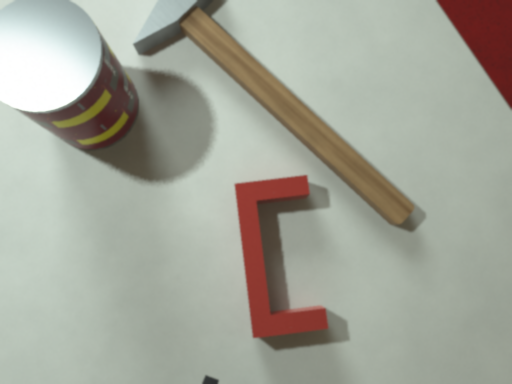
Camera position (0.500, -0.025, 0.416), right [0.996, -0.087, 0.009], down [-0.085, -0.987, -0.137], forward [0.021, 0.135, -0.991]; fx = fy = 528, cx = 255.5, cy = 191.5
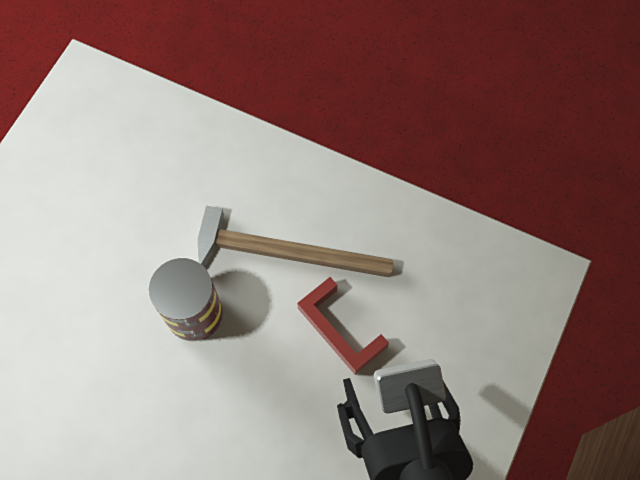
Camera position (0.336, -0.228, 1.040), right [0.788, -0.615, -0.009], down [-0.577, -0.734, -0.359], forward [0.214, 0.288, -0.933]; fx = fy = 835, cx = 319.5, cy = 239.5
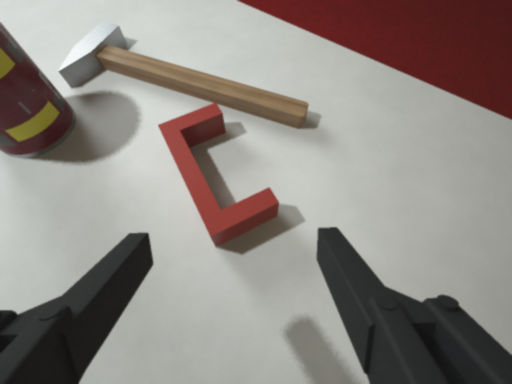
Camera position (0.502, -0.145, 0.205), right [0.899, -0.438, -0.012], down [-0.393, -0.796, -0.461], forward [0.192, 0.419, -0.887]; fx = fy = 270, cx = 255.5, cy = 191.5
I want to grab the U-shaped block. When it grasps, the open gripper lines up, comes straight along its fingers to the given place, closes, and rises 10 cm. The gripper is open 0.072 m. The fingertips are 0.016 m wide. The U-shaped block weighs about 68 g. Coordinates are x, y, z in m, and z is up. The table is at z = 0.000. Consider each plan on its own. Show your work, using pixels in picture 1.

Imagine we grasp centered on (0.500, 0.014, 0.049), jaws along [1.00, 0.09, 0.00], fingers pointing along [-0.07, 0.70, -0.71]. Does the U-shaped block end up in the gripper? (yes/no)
Open fingertips: (195, 216) and (296, 198)
Their height above the table: 0.049 m
Way in: clear.
Between the pads: nothing. They close 0.024 m short of it.
Answer: no

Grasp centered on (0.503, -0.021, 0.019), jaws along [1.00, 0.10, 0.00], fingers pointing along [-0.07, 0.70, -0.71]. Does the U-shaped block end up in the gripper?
Open fingertips: (206, 267) and (301, 249)
Their height above the table: 0.019 m
Way in: clear.
The fingers overlap it by 0.019 m from their tips.
Width at the pads: 0.015 m
Once gripped, the pads press on it head-on.
Weight: about 68 g
Center of mass: (268, 256)
The pads can hold that.
Answer: Yes.

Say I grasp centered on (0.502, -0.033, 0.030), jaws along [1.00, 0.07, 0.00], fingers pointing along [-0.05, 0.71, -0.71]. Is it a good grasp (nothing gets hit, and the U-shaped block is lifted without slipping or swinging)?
Open fingertips: (205, 283) and (303, 267)
Their height above the table: 0.030 m
Way in: clear.
The fingers overlap it by 0.003 m from their tips.
Width at the pads: 0.014 m
Once gripped, the pads press on it head-on.
Weight: about 68 g
Center of mass: (268, 256)
The pads can hold that.
Answer: Yes.

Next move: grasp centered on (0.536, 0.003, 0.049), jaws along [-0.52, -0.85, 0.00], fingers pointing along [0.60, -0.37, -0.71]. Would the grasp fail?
Open fingertips: (276, 266) and (321, 174)
Their height above the table: 0.049 m
Way in: clear.
Between the pads: nothing. They close 0.024 m to the side of it.
Answer: Yes.
